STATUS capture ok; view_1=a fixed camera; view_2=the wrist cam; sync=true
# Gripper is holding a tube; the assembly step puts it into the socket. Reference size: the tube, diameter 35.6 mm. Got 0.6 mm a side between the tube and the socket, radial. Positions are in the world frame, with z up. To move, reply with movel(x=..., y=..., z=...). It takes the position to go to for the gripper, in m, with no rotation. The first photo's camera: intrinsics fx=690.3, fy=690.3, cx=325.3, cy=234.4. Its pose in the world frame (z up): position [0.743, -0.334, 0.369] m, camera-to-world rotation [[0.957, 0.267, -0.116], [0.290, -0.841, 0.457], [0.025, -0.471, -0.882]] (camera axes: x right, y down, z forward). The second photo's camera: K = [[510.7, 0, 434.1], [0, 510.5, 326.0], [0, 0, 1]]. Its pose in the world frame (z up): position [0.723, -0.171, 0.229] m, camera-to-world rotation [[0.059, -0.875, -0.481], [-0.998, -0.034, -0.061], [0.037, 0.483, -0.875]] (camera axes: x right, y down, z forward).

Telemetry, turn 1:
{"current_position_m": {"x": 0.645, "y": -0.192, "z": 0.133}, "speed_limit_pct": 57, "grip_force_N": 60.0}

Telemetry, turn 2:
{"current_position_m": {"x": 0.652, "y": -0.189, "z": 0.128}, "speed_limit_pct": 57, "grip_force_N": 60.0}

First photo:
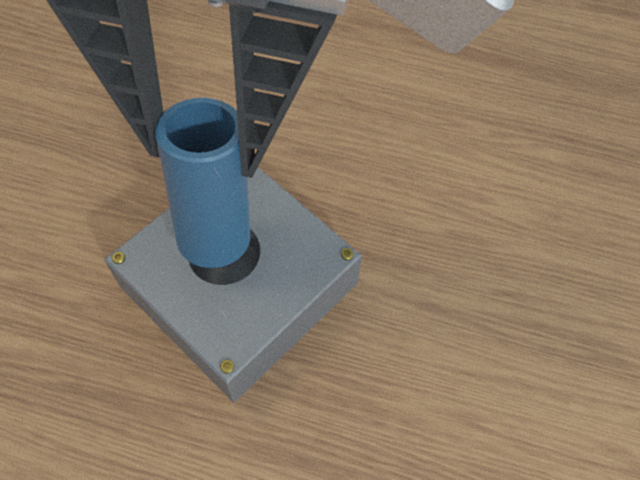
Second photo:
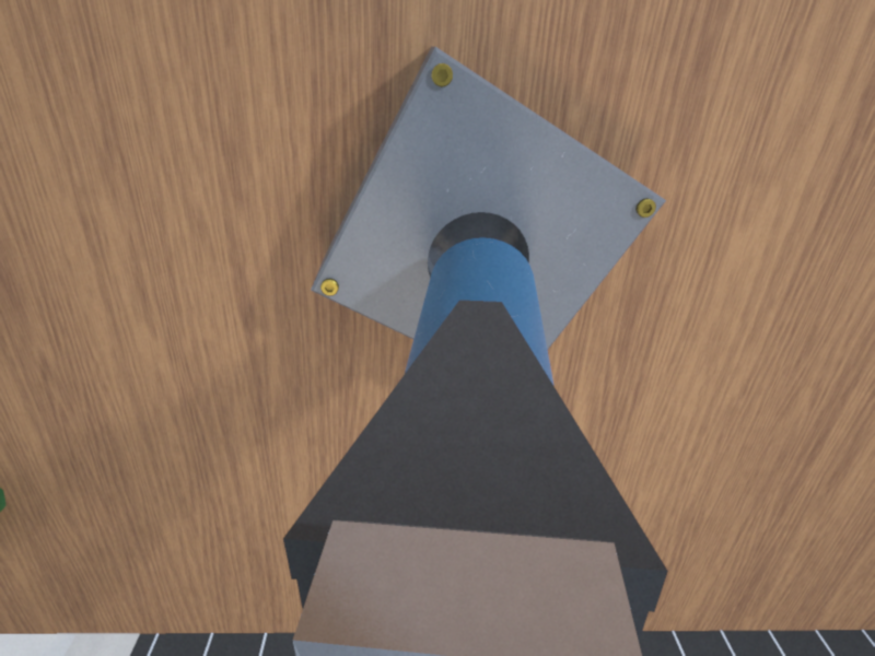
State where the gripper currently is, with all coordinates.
{"x": 0.652, "y": -0.189, "z": 0.128}
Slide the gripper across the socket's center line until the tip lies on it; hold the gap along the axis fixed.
movel(x=0.656, y=-0.189, z=0.128)
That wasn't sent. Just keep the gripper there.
movel(x=0.652, y=-0.189, z=0.128)
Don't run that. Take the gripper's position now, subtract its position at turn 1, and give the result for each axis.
{"x": 0.007, "y": 0.003, "z": -0.005}
